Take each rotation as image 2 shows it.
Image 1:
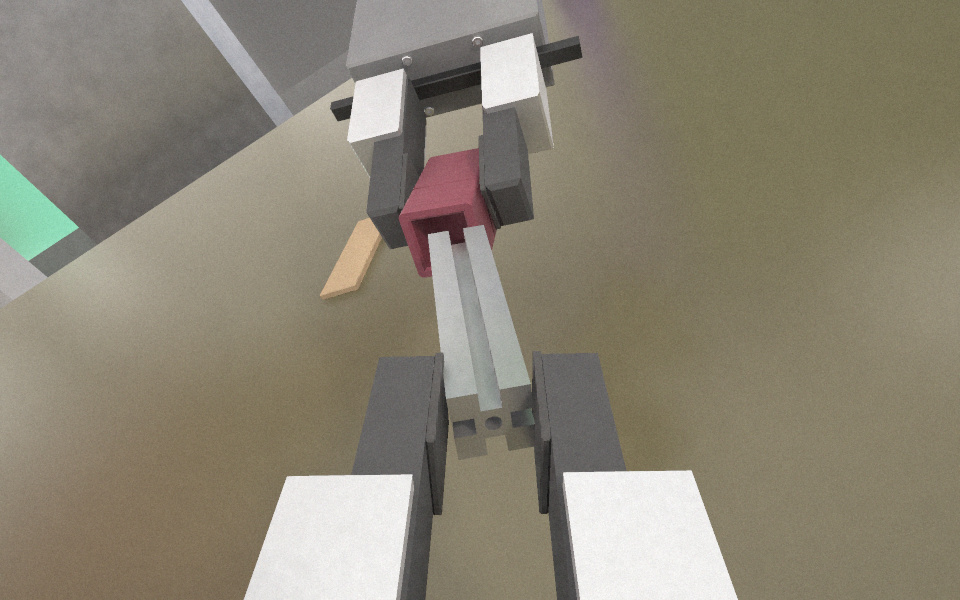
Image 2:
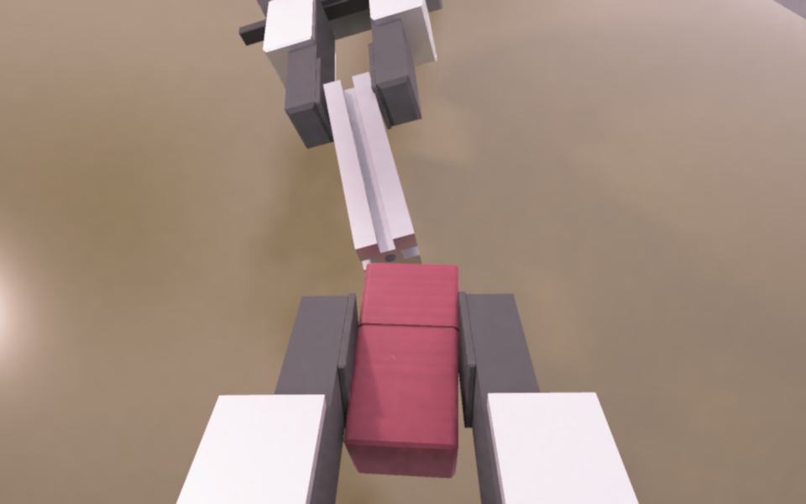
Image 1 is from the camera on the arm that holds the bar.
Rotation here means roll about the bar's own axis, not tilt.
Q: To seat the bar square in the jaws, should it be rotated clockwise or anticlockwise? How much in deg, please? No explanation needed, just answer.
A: 6° anticlockwise
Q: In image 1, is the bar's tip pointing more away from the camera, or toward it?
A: away
